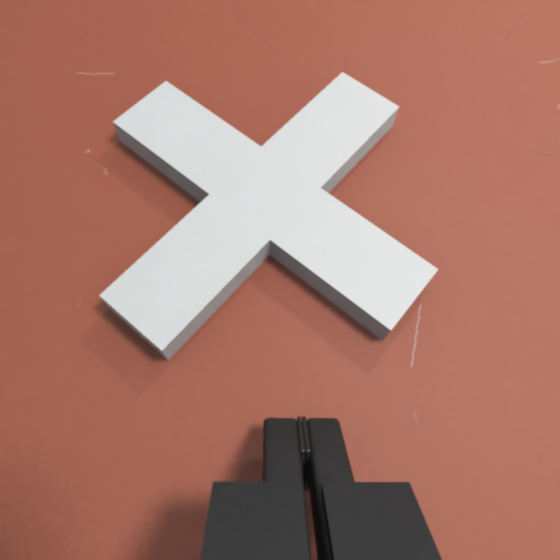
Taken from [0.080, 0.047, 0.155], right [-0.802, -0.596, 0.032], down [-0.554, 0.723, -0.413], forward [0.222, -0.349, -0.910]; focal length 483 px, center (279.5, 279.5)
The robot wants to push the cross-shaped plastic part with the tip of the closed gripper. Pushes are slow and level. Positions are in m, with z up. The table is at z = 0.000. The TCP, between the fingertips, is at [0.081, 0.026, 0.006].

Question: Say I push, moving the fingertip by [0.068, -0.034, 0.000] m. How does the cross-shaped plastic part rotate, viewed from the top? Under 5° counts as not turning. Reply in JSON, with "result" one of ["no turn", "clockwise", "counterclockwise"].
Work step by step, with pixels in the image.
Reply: The push goes from [300, 435] to [200, 233].
In the image, it goes mostly up.
The center of mass is at [265, 199].
The push's line passes left of the center of mass.
Pushing up, left of the center of mass, turns it clockwise.
Answer: {"result": "clockwise"}

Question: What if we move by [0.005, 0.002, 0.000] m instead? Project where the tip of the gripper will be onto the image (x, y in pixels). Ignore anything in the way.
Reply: [282, 429]
